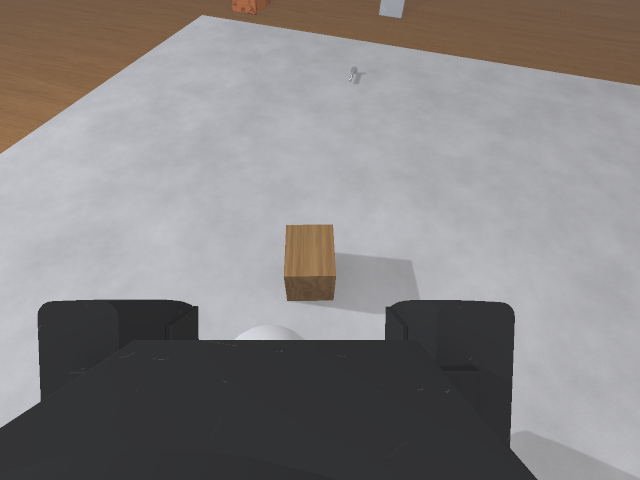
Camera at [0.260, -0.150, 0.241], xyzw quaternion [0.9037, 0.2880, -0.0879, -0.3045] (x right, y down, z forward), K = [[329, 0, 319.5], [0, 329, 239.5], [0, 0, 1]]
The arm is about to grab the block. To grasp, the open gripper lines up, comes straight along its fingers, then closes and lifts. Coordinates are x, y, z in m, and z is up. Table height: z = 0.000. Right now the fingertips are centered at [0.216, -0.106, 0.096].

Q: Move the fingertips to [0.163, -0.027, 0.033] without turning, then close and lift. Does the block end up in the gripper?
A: Yes

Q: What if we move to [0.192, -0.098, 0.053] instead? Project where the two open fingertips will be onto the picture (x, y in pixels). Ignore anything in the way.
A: [201, 319] and [344, 319]

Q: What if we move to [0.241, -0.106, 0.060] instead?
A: [250, 376] and [413, 376]
